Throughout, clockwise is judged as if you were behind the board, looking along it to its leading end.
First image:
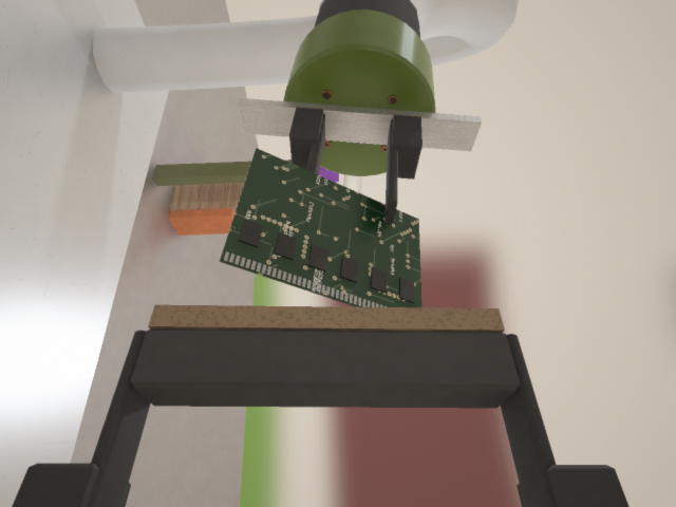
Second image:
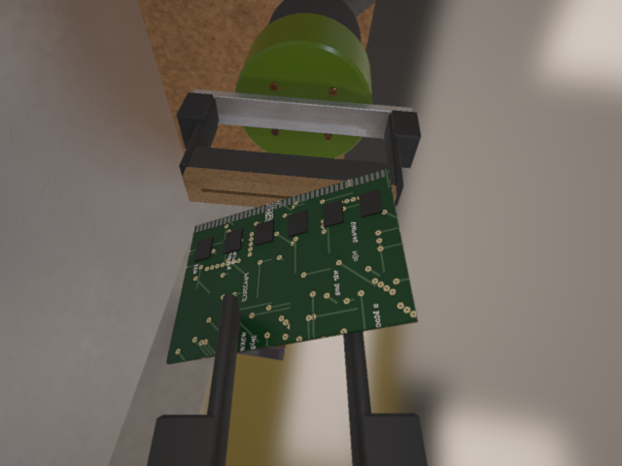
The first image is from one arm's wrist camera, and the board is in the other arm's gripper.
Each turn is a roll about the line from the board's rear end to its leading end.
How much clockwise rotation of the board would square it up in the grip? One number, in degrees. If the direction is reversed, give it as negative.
25.6

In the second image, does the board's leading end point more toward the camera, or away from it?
Away

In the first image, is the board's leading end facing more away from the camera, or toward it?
Toward

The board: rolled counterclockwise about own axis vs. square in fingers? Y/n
Yes
